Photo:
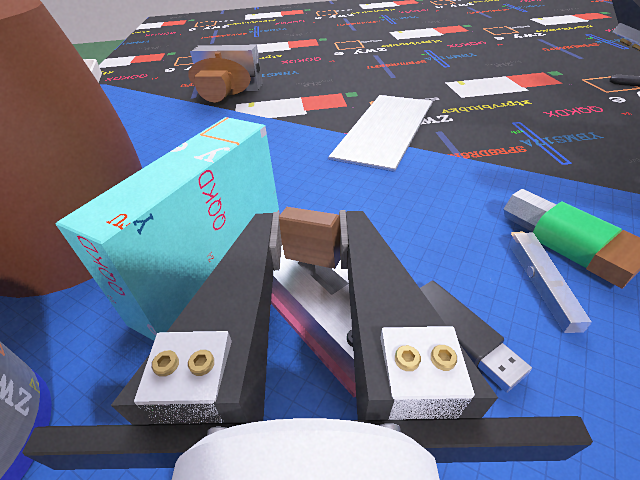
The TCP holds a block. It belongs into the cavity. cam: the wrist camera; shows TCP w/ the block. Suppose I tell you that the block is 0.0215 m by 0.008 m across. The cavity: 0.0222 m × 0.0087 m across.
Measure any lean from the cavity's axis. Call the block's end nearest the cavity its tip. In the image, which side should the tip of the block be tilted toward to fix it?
Left
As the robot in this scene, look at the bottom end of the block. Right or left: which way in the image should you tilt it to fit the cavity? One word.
left
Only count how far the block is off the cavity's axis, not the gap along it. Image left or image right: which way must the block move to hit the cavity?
Image right
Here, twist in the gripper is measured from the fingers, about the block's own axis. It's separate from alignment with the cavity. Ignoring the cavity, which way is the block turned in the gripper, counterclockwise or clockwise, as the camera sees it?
It's turned clockwise in the gripper.
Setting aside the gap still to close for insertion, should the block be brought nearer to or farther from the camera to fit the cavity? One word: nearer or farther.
nearer
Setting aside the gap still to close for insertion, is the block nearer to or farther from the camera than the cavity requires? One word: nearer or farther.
farther
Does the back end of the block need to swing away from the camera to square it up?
No
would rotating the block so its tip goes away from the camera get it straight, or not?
yes
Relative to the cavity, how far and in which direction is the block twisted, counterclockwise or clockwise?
It's twisted 29° counterclockwise.
